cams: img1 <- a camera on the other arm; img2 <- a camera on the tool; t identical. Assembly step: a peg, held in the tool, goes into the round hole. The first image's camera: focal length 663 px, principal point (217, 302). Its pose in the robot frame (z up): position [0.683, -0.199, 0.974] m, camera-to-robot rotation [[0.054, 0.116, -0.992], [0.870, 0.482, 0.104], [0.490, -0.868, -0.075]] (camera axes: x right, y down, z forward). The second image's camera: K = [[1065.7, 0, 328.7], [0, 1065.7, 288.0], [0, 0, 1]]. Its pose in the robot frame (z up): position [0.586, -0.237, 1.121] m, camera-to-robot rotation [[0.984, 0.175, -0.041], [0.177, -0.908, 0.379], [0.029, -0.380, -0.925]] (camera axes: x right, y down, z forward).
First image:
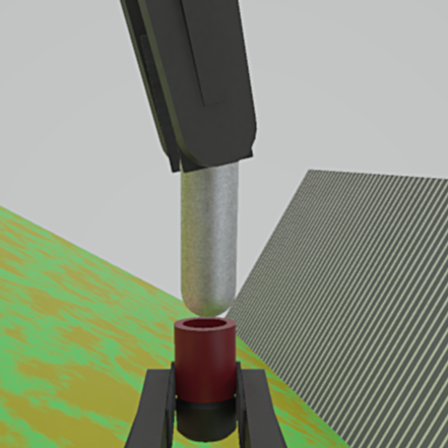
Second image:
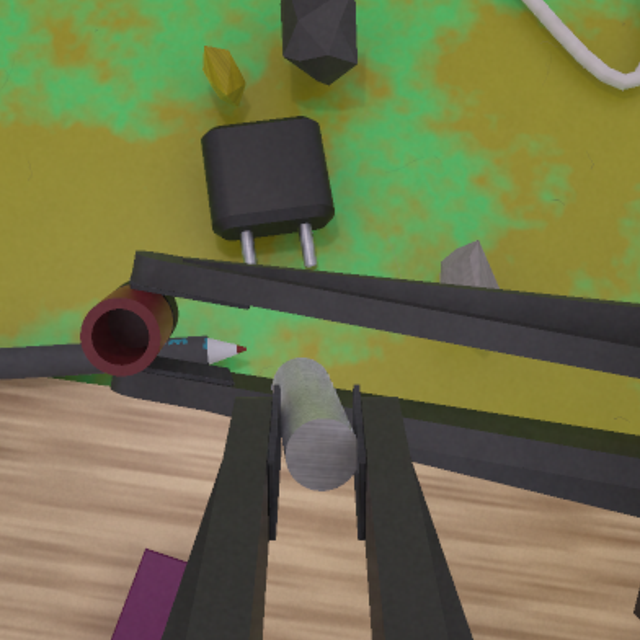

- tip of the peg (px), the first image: (208, 316)
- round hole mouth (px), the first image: (204, 323)
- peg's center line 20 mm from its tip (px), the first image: (209, 190)
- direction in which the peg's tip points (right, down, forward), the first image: [-0.01, 0.96, 0.27]
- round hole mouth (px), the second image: (120, 337)
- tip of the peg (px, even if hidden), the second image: (299, 380)
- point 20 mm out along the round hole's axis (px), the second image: (94, 363)
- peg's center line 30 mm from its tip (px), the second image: (316, 433)
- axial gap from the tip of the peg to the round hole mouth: 7.9 mm
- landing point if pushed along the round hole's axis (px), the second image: (300, 369)
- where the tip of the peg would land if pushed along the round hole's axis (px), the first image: (208, 363)
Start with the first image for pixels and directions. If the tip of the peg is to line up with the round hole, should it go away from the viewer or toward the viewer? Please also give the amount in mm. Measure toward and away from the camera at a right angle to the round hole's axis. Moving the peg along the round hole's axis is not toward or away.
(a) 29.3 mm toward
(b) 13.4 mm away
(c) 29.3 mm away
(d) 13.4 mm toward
c
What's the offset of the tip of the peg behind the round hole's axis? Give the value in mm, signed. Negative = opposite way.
-29.3
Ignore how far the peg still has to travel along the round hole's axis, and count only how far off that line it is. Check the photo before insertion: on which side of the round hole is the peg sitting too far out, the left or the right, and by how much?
The right, 0.6 mm
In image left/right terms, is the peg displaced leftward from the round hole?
No
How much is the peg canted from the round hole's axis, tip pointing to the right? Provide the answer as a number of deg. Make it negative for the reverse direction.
-1
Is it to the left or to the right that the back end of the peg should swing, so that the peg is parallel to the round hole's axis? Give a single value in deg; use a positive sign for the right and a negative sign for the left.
-1
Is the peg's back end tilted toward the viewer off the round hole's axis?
yes
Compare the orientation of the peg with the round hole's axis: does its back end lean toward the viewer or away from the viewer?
toward
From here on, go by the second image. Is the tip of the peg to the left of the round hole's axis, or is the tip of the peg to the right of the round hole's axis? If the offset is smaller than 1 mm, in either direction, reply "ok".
right
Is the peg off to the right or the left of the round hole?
It's off to the right.
